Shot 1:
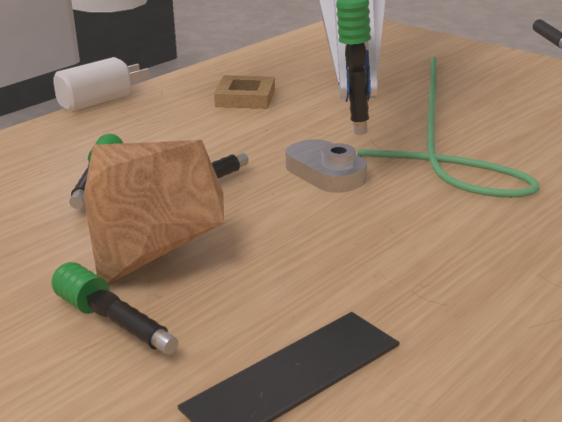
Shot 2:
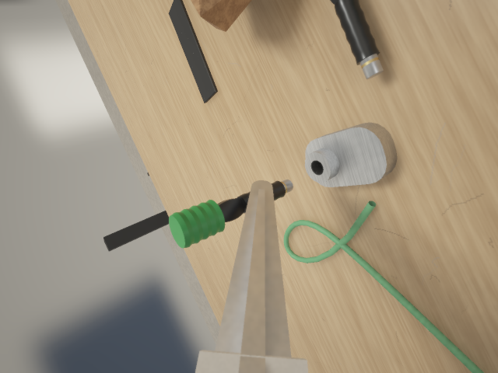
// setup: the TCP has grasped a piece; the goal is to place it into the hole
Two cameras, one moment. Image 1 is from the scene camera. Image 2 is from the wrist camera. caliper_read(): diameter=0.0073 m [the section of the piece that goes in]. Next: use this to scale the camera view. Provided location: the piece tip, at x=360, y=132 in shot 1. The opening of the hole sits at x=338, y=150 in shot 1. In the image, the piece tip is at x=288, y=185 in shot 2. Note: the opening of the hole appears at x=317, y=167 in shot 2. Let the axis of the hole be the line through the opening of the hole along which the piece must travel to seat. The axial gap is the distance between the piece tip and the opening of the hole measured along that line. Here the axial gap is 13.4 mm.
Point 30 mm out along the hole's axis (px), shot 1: x=339, y=97
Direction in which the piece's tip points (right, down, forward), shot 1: [0.10, 0.87, 0.48]
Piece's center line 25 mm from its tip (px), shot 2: x=255, y=198
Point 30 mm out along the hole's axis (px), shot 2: x=278, y=187
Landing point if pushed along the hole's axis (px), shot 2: x=304, y=177
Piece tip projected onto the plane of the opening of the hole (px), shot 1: x=359, y=155
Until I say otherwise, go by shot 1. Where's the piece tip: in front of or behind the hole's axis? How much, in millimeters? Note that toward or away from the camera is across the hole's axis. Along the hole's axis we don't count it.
6.1 mm in front
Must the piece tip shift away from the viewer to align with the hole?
Yes
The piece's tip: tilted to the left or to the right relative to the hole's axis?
Right
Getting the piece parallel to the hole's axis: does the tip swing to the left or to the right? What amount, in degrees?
5 degrees left
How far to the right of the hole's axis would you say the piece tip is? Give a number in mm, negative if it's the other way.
11.4
